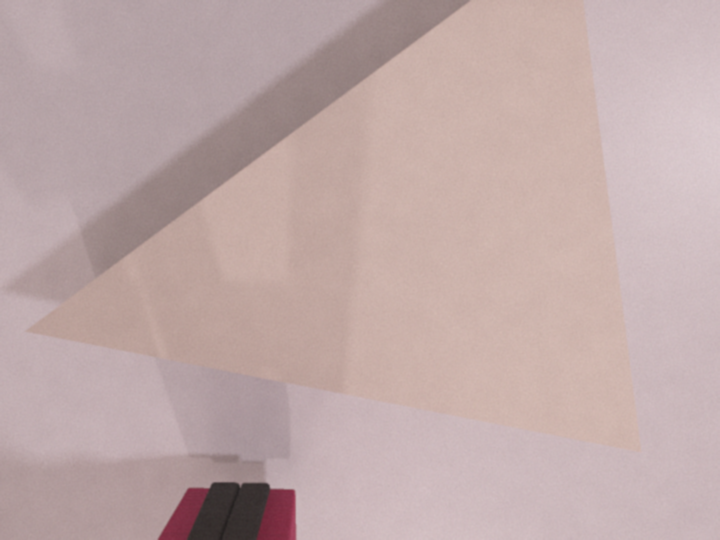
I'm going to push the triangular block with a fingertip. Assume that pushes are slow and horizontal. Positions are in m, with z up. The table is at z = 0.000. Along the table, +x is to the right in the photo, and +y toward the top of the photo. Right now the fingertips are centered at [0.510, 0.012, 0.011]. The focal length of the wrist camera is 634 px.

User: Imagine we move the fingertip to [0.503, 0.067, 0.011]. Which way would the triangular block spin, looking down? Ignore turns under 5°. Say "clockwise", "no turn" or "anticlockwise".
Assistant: clockwise
